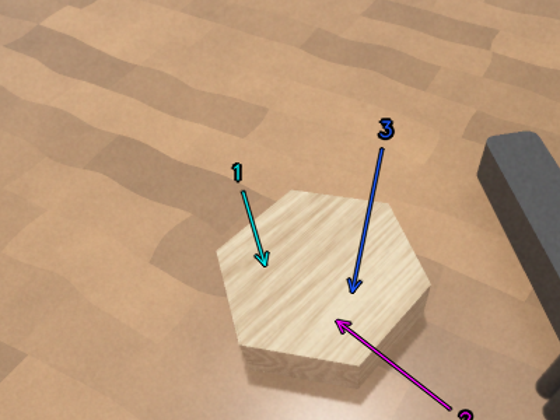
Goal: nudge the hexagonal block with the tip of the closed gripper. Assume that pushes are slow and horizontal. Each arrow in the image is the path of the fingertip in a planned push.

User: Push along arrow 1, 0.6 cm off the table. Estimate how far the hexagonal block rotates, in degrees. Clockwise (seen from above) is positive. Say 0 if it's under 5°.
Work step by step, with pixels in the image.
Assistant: The push goes from [243, 192] to [264, 265].
In the image, it goes mostly down.
The center of mass is at [322, 282]. Projected to the push's height, it's at [322, 288].
The push's line passes left of the center of mass.
Pushing down, left of the center of mass, turns it counterclockwise.
Answer: -10
